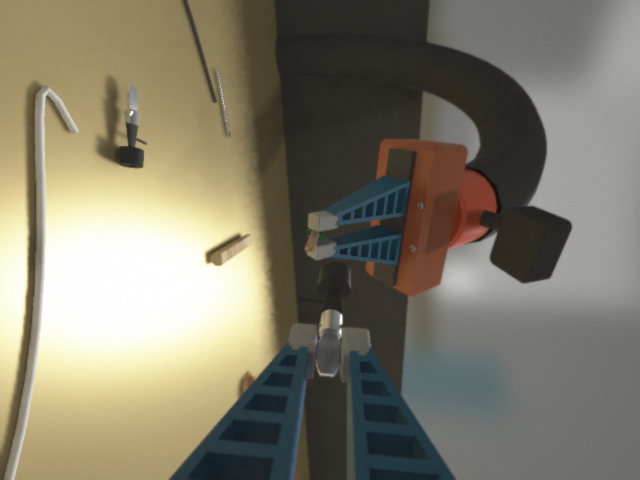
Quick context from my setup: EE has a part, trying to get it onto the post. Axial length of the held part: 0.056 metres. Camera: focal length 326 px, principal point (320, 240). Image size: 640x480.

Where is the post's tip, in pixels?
(309, 249)
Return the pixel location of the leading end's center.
(335, 272)
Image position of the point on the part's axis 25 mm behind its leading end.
(332, 310)
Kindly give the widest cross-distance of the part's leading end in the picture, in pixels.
31
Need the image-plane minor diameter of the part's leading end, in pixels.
23
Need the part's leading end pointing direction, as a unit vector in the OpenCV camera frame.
[0.09, -0.58, 0.81]
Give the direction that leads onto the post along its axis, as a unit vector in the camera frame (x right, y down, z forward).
[0.10, -0.34, 0.93]
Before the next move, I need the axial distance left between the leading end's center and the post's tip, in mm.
30.8
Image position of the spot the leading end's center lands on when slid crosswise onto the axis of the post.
(301, 272)
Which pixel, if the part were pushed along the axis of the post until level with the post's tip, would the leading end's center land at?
(338, 249)
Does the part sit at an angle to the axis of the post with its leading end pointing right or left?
left
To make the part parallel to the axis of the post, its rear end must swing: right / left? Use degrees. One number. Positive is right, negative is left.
-3
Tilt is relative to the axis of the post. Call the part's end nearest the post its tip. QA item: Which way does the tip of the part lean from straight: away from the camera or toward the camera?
The tip leans 15° toward the camera.
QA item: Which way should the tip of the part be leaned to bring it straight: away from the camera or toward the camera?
The tip should be leaned 15° away from the camera.
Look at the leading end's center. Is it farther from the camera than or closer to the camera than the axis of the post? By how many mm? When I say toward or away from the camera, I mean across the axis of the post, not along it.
3.9 mm closer
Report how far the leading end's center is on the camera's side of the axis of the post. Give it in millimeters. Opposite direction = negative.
3.9
